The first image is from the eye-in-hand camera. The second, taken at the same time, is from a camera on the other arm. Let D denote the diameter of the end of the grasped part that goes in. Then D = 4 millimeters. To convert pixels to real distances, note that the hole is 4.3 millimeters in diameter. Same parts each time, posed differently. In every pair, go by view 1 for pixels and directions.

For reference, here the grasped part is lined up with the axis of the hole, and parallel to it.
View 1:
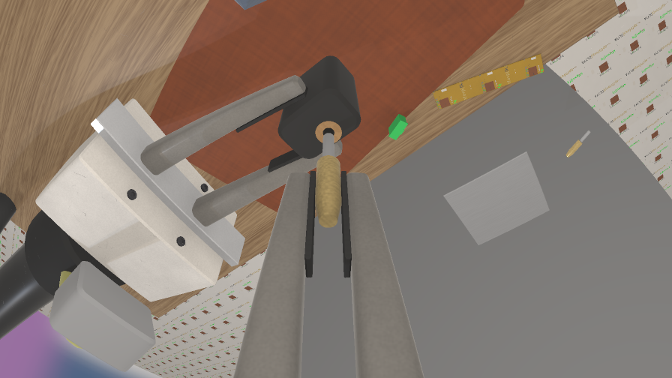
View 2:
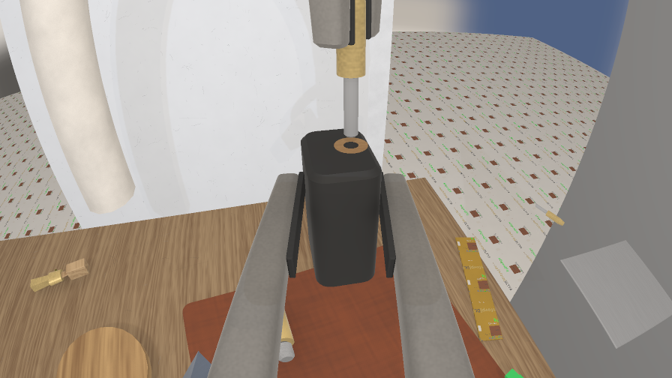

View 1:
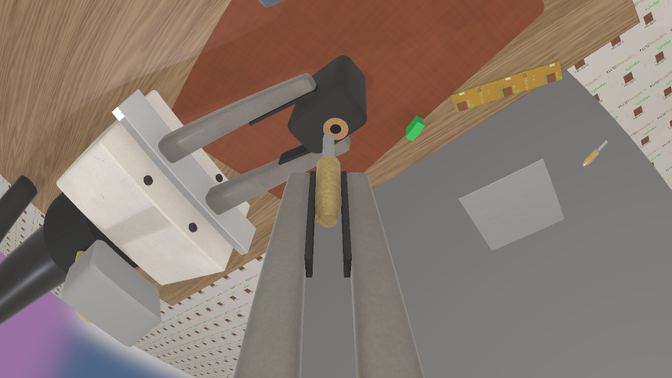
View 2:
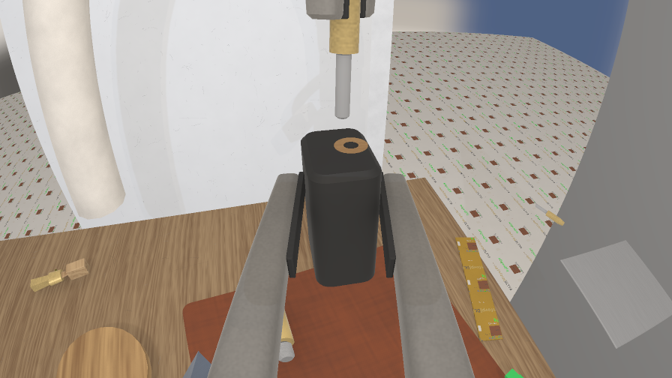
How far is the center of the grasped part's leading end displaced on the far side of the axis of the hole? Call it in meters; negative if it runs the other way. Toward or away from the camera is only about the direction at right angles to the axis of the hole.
-0.0014
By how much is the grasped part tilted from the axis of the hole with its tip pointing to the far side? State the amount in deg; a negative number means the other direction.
0.7
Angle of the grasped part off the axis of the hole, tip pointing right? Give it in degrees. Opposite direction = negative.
-4.4
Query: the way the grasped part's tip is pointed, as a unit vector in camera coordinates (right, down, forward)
[-0.03, -0.61, 0.79]

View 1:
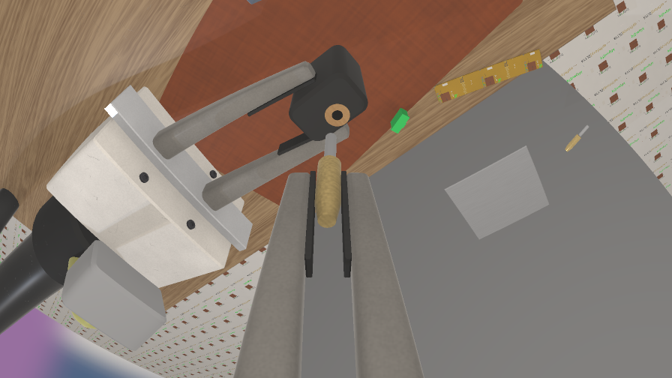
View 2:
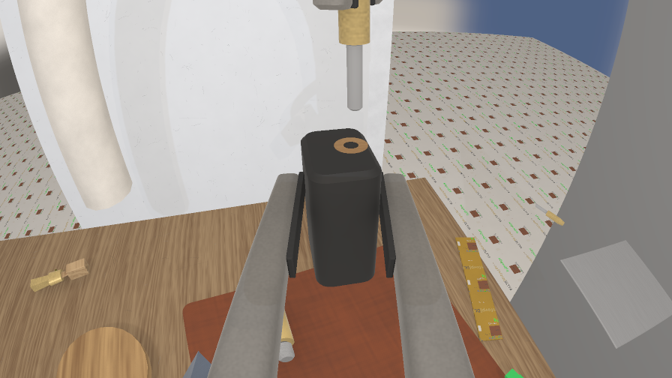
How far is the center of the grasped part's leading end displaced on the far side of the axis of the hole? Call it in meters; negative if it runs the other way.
0.0024
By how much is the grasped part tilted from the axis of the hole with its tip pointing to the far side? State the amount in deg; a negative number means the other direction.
0.0
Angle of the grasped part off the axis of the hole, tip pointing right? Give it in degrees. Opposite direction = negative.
1.6
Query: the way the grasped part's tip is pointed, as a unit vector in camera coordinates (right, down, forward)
[0.00, -0.61, 0.79]
